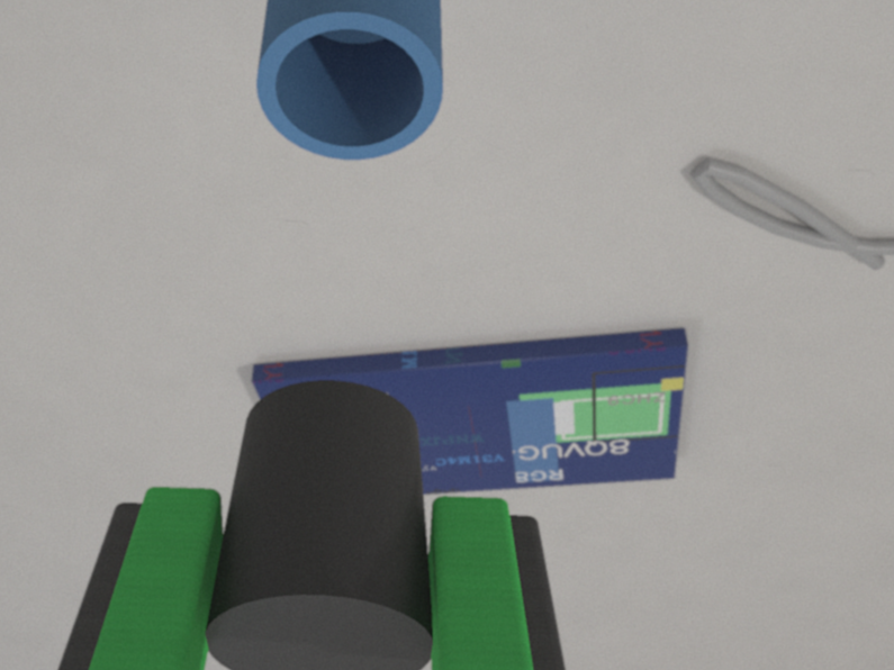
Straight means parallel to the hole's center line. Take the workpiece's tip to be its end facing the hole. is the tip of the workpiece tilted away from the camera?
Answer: yes
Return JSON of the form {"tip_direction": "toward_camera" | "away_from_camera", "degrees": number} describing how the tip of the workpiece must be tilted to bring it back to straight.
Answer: {"tip_direction": "toward_camera", "degrees": 3}
